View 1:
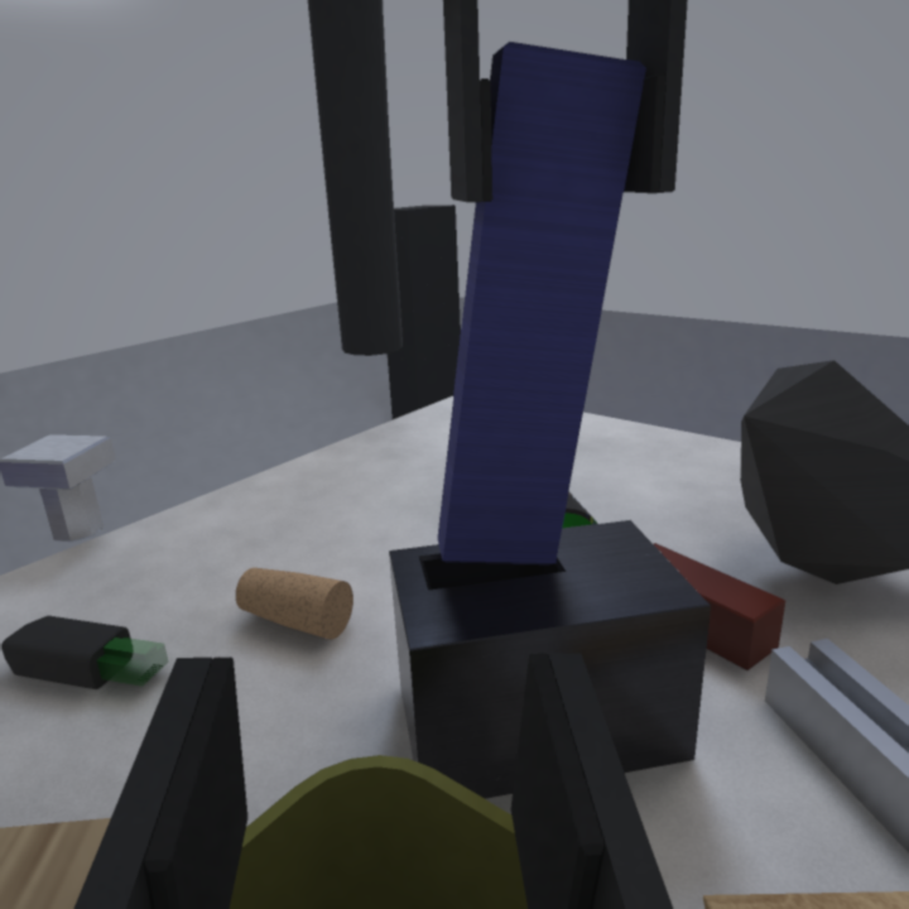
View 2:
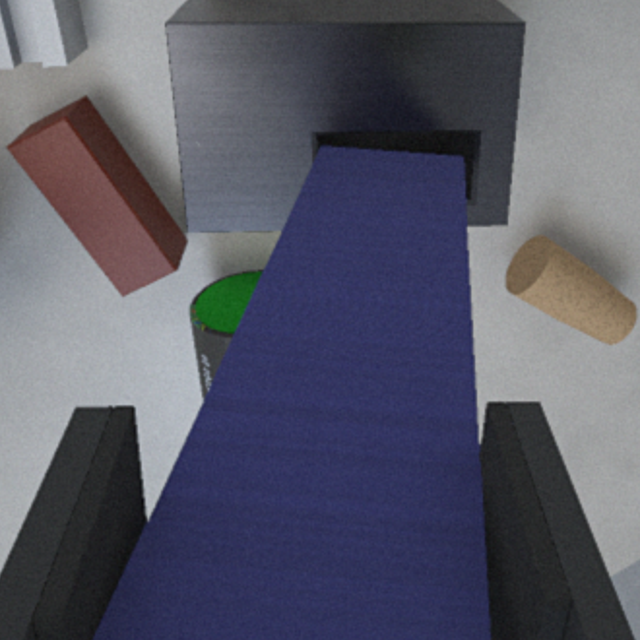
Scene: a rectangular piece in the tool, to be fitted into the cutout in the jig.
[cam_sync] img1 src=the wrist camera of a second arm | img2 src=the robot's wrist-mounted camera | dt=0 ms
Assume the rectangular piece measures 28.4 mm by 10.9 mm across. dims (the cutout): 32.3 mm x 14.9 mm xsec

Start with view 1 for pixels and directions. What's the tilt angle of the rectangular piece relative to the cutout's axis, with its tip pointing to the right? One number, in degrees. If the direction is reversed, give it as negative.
-8.7

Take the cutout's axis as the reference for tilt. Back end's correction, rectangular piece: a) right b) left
b

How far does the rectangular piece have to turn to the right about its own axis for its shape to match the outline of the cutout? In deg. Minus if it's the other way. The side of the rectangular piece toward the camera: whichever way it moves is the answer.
+2.1

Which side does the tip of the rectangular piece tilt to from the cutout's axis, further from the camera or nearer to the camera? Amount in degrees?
Nearer, 1.2°

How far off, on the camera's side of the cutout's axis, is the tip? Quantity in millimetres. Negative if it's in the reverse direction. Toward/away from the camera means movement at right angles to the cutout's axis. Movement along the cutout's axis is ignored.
-0.4

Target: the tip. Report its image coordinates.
(495, 555)

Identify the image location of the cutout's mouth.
(490, 563)

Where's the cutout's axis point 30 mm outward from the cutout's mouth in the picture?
(487, 452)

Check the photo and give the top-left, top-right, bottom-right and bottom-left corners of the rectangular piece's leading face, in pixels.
(441, 545), (540, 548), (549, 564), (446, 562)

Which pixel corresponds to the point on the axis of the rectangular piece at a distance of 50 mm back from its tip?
(523, 361)

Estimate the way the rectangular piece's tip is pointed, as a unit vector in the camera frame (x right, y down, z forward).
[-0.11, 0.93, 0.35]

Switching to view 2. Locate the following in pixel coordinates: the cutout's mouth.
(396, 169)

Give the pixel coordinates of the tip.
(390, 174)

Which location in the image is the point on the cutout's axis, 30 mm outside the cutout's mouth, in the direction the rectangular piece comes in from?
(412, 237)

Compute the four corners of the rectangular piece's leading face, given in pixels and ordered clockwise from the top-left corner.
(327, 150), (456, 159), (453, 198), (326, 189)

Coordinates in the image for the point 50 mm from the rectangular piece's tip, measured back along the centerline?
(366, 306)

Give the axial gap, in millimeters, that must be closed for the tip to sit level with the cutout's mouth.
2.2 mm

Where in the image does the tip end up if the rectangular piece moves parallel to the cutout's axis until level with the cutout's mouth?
(390, 170)

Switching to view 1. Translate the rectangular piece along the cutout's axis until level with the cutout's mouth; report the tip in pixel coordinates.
(495, 562)

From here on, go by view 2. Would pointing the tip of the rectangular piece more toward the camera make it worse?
No

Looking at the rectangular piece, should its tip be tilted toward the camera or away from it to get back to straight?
toward

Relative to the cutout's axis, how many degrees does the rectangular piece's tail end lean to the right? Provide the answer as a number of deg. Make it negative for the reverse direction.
-8.4

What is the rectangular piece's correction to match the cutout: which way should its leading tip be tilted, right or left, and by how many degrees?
Left, 8.4 degrees
